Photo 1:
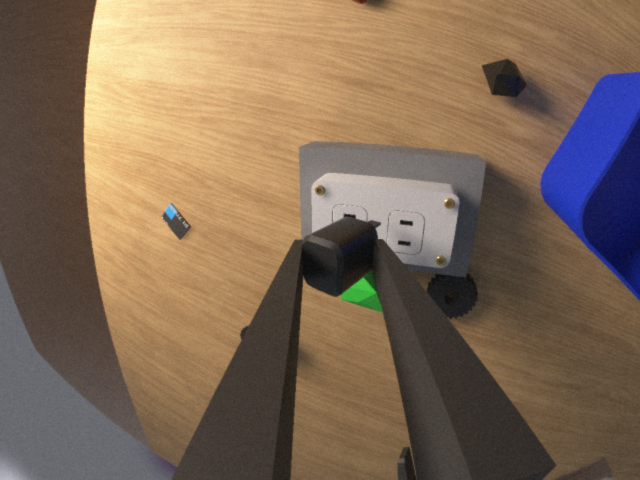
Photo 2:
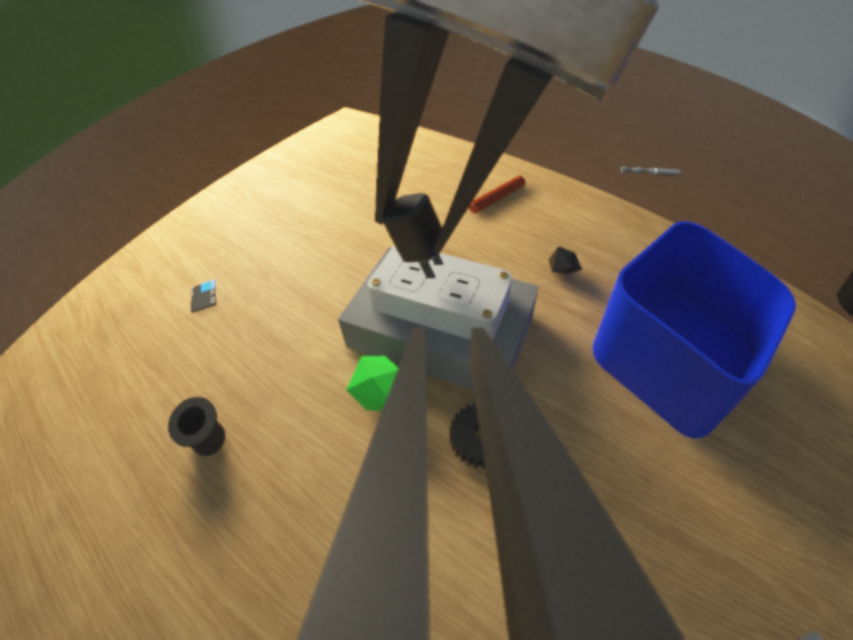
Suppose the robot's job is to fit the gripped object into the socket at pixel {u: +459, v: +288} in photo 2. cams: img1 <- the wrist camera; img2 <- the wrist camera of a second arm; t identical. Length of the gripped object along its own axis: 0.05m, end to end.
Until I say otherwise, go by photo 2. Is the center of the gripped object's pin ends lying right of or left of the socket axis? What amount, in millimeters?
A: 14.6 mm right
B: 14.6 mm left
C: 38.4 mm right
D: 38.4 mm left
B
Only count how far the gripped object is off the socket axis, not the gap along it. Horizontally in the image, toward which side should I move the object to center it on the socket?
The right.
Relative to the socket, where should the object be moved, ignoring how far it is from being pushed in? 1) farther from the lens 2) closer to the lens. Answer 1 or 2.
2
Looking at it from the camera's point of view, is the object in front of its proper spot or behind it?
behind
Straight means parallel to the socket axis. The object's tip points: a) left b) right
b
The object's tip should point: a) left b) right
a
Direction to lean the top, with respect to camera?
Toward the camera.
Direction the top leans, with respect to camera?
Away from the camera.
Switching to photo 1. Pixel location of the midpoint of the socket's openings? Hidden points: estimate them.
(405, 233)
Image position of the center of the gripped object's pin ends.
(375, 232)
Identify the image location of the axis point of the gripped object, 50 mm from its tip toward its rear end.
(319, 268)
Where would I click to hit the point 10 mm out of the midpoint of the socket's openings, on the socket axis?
(404, 240)
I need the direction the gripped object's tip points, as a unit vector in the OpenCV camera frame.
[0.63, -0.33, 0.70]
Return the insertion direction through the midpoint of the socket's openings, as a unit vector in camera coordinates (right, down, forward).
[0.31, -0.40, 0.86]
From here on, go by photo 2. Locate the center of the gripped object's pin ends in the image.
(435, 271)
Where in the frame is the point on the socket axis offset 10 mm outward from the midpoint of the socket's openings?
(459, 277)
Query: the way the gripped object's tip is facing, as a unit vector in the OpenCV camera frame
[0.37, 0.68, 0.63]
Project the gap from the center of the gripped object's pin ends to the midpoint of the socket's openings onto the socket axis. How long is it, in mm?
7.8 mm
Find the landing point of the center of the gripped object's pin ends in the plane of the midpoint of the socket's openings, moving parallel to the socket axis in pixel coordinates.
(435, 280)
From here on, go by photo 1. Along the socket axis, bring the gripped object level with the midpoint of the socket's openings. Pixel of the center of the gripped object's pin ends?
(377, 227)
